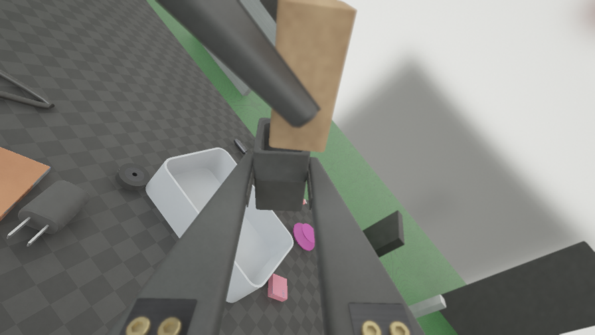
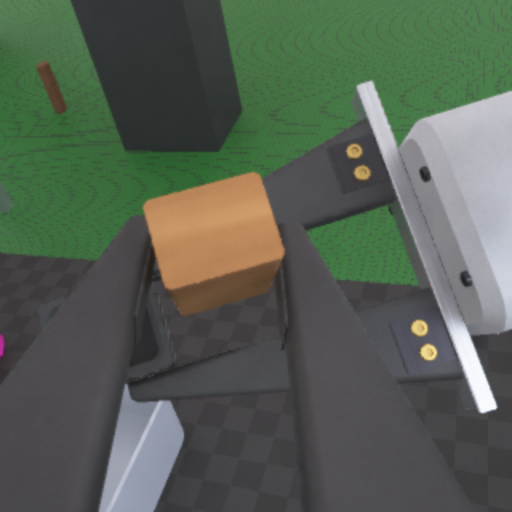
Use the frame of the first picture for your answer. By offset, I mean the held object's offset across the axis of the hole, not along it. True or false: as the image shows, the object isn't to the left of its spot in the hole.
True
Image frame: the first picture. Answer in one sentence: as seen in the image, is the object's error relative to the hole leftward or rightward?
Its error is rightward.
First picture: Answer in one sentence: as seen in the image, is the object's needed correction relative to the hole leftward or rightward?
Its needed correction is leftward.
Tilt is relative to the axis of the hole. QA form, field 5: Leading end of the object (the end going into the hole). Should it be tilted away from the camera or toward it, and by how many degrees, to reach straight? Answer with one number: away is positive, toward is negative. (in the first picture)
2°
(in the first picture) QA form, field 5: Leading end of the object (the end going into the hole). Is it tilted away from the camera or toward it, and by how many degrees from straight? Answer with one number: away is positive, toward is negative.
-2°
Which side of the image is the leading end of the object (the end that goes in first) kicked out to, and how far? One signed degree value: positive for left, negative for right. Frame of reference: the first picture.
3°
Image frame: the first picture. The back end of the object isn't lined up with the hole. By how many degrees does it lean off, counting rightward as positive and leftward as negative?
+3°
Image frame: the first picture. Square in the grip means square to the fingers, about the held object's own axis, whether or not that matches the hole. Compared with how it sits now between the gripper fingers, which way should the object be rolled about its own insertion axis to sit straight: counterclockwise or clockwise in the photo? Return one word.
clockwise
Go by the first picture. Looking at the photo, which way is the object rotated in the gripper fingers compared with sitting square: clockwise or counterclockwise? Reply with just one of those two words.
counterclockwise
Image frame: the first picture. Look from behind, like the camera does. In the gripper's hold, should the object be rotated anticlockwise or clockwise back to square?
It should be rotated clockwise by 19 degrees.
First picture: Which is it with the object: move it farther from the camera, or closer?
Move it farther from the camera, 35.9 mm.
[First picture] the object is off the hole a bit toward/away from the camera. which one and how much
toward, 35.9 mm
